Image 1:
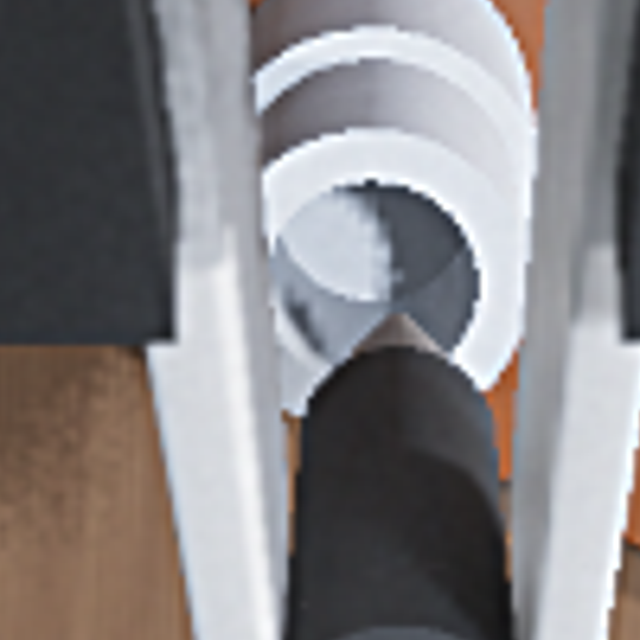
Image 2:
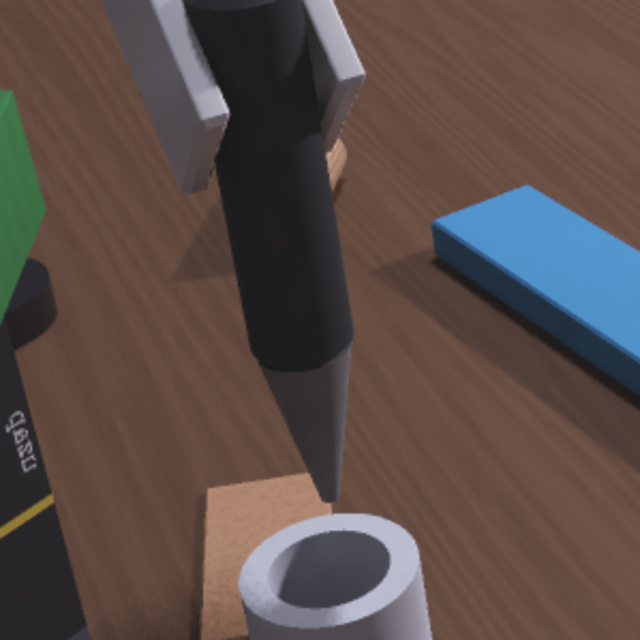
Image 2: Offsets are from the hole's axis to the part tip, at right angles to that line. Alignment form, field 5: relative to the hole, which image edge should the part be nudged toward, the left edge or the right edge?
Left edge
